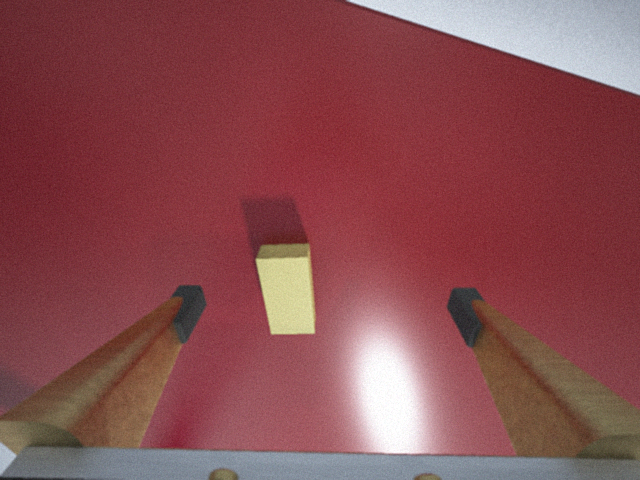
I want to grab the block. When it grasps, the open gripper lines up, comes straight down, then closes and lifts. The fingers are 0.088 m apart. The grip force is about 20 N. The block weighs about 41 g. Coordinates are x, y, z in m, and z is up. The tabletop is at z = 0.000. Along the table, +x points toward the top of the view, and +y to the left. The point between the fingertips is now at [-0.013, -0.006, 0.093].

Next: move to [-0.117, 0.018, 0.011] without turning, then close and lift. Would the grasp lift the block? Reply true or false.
true

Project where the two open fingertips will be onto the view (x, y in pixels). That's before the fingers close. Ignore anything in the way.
[241, 323] and [348, 324]

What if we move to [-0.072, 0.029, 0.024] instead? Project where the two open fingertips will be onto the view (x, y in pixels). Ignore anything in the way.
[210, 291] and [337, 292]

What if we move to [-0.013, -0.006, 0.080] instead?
[217, 273] and [435, 275]

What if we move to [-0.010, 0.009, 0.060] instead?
[197, 240] and [388, 241]

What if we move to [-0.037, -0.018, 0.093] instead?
[246, 339] and [464, 342]
